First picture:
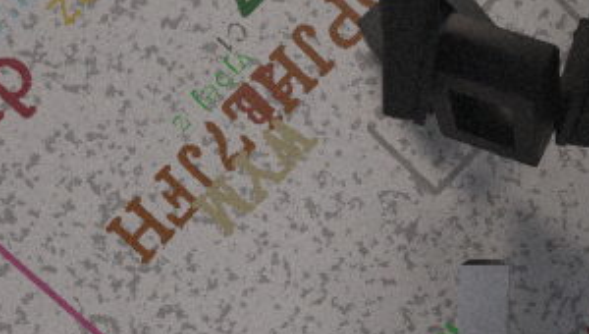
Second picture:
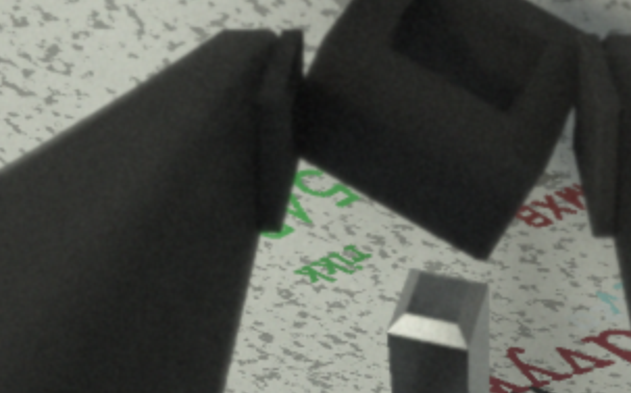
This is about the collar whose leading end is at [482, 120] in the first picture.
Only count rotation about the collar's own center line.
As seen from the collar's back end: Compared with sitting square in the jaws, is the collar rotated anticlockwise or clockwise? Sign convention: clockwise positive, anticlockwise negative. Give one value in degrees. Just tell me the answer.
19
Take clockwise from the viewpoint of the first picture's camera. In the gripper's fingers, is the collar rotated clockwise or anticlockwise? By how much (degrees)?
Anticlockwise, 19°
